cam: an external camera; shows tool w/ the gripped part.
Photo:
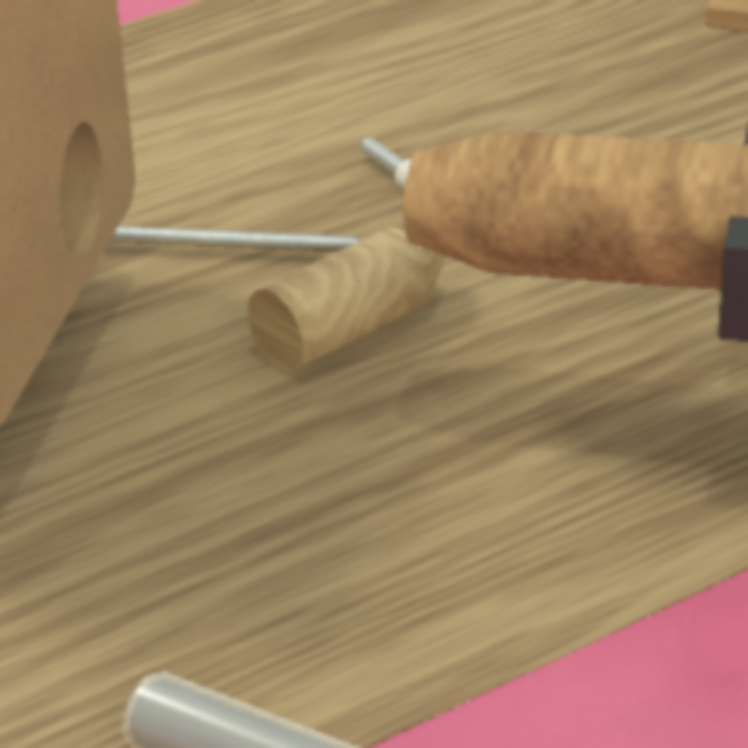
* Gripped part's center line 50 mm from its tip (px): (672, 213)
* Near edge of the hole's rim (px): (60, 189)
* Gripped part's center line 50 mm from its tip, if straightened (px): (673, 214)
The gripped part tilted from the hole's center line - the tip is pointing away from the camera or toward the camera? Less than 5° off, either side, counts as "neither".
neither
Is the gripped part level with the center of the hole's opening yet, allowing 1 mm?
No
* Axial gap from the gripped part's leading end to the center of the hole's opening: 69.7 mm
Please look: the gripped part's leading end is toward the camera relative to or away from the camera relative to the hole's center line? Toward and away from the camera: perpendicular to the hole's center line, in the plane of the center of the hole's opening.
Toward
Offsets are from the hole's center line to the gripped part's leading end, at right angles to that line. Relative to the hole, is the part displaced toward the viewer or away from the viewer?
Toward the viewer
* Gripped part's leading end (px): (414, 197)
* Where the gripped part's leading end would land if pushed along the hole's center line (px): (72, 174)
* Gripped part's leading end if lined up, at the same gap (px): (419, 213)
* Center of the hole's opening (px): (81, 191)
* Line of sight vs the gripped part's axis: 77°
